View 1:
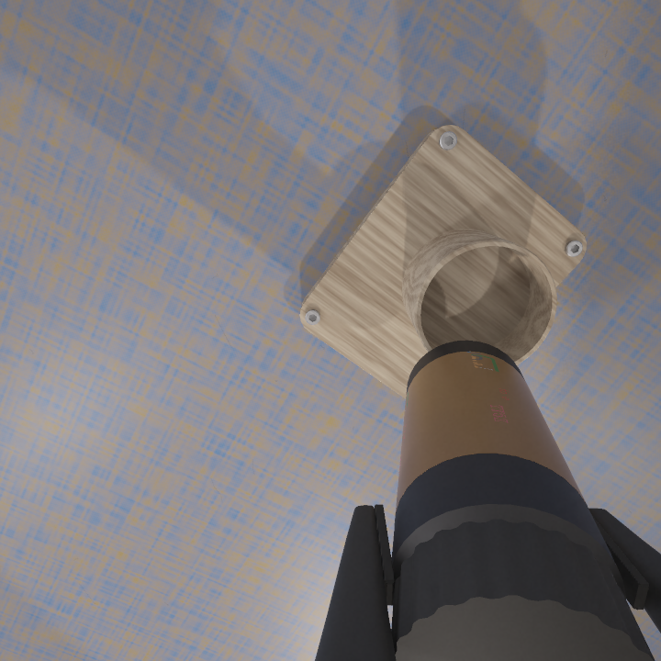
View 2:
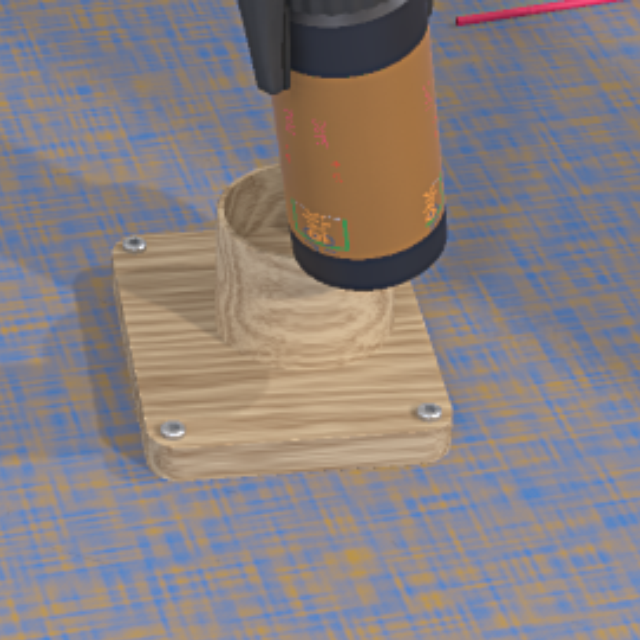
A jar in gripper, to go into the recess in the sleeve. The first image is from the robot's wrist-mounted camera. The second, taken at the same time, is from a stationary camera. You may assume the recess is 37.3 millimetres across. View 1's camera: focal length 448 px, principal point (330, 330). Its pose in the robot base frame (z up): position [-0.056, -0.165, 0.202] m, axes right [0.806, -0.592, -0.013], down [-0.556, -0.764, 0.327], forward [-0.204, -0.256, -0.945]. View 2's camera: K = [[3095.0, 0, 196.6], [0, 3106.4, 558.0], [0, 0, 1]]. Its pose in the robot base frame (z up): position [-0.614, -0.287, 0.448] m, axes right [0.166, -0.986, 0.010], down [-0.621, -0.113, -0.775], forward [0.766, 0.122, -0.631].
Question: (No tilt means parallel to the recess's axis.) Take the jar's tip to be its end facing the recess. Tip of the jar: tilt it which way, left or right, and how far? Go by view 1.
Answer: 10.6° to the left
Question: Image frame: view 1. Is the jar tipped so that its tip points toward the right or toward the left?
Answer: Its tip points toward the right.
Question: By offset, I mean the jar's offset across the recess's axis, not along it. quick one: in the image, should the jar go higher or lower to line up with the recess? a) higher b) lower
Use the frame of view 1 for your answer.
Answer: a
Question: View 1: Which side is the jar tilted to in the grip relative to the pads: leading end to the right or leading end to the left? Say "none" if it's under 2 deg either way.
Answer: Right
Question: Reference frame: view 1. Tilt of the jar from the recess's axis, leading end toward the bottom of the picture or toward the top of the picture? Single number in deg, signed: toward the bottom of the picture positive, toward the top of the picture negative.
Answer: 0.4
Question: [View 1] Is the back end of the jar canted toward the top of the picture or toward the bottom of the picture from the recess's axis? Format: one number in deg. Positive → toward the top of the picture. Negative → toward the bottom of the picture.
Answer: 0.4
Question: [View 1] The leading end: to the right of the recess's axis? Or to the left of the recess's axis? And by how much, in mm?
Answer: Left, 5.2 mm
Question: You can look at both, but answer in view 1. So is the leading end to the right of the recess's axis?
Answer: No
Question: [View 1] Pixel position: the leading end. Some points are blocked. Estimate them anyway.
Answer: (463, 391)
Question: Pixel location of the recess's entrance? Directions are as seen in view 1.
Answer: (486, 311)
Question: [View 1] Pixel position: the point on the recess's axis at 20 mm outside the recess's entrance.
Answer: (511, 335)
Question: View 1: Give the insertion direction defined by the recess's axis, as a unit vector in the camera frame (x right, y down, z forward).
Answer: [0.01, -0.33, 0.94]
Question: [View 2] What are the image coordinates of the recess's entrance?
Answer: (308, 209)
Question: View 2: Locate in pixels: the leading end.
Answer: (370, 245)
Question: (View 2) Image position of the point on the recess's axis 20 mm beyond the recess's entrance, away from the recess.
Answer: (311, 130)
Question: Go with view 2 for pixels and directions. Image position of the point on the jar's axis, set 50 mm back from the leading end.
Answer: (348, 56)
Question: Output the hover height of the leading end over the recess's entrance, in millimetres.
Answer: 4.1 mm
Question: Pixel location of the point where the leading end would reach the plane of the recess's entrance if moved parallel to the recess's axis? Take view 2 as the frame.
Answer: (369, 261)
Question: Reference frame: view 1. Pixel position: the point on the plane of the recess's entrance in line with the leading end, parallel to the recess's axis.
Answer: (460, 385)
